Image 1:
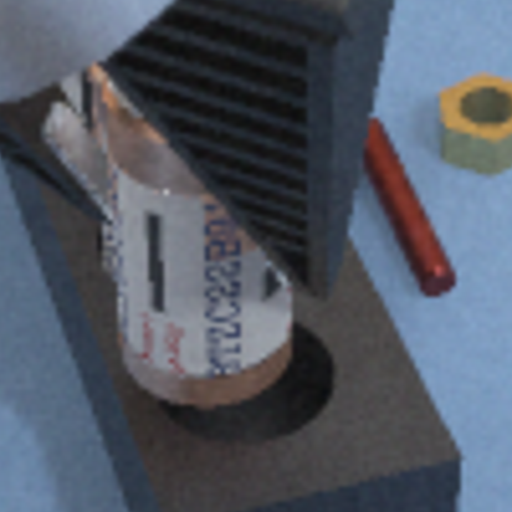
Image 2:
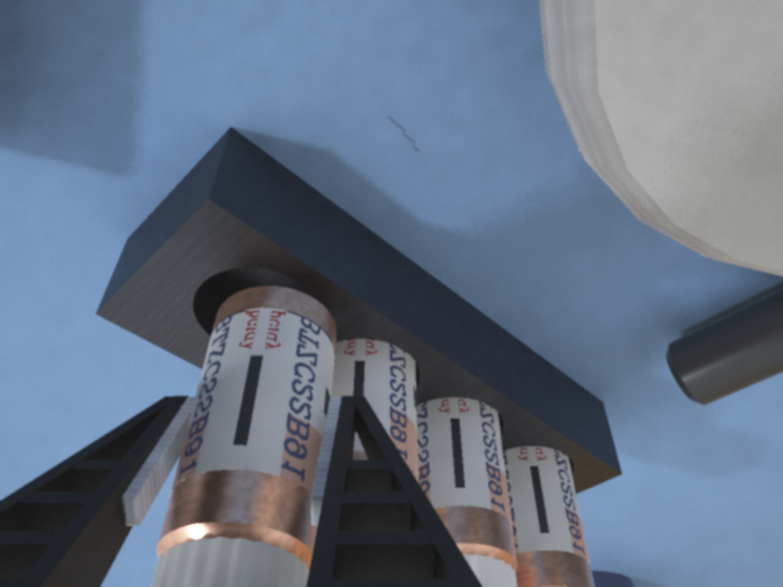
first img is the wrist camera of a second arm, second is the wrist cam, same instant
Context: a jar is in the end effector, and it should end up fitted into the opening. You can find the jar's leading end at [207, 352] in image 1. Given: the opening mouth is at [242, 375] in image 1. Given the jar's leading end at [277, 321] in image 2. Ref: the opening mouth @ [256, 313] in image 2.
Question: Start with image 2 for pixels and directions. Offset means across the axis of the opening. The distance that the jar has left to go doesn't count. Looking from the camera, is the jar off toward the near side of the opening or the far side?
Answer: Near side

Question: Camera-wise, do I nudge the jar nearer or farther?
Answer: farther

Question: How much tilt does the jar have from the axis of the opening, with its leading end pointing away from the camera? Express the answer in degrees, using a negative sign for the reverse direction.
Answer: 0

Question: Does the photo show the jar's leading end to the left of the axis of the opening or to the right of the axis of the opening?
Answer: Right

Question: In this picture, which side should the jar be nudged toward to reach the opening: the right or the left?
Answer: It should be nudged toward the left.

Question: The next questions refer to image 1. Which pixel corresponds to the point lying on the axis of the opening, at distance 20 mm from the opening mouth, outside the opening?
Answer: [240, 277]

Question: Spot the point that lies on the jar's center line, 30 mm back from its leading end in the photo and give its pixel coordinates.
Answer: [201, 201]

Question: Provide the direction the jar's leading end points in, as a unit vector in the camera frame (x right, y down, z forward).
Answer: [0.09, 0.67, 0.74]

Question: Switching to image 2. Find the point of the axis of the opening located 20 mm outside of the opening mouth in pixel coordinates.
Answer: [242, 388]

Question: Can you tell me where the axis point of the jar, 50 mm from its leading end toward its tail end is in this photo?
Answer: [238, 554]

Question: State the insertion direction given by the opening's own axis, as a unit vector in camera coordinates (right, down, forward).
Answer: [0.00, -0.71, 0.71]

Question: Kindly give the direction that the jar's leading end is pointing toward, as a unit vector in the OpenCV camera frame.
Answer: [0.01, -0.70, 0.71]

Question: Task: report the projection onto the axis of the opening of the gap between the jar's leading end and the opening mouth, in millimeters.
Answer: 3.7 mm

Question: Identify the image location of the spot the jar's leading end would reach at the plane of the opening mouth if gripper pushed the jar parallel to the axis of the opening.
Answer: [279, 308]

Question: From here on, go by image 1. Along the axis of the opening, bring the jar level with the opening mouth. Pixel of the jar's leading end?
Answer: [207, 370]
